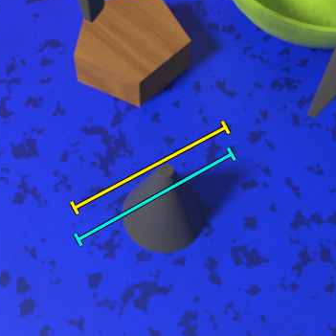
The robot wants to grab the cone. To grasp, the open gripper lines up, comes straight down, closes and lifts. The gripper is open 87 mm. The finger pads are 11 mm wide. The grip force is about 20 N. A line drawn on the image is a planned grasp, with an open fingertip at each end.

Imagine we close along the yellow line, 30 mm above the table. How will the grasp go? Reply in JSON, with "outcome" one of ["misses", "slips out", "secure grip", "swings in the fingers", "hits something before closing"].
{"outcome": "slips out"}
